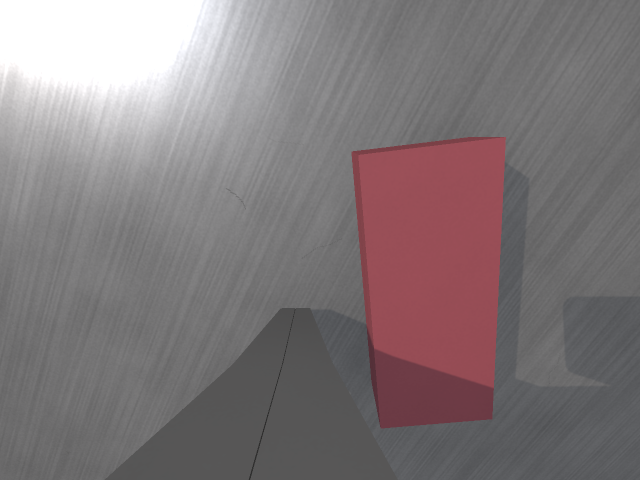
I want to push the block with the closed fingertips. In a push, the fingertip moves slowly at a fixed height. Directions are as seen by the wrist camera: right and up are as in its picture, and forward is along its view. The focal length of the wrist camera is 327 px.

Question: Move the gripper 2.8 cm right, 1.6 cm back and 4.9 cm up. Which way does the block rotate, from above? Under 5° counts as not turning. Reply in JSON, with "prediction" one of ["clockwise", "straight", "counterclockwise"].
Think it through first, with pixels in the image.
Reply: The push goes from [296, 327] to [393, 169].
In the image, it goes mostly up.
The center of mass is at [423, 287]. Projected to the push's height, it's at [419, 282].
The push's line passes left of the center of mass.
Pushing up, left of the center of mass, turns it clockwise.
Answer: {"prediction": "clockwise"}
